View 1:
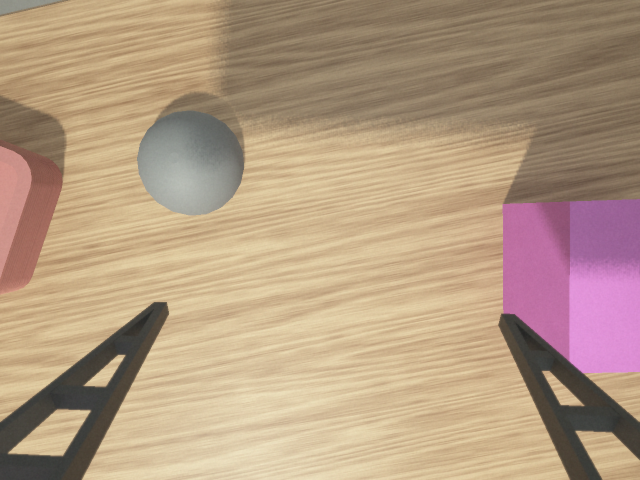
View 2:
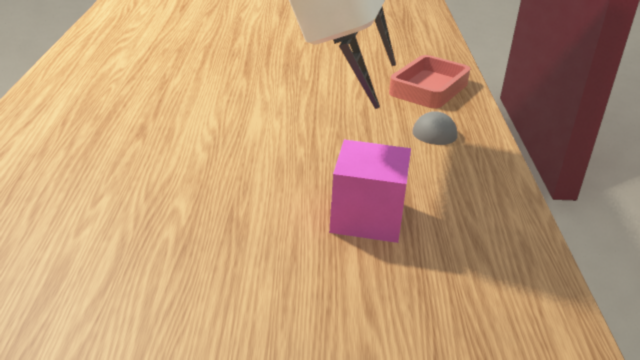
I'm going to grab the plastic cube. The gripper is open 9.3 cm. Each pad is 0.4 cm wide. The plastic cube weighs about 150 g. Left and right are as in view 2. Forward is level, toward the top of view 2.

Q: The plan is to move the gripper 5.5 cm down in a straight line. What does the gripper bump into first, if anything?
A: Nothing
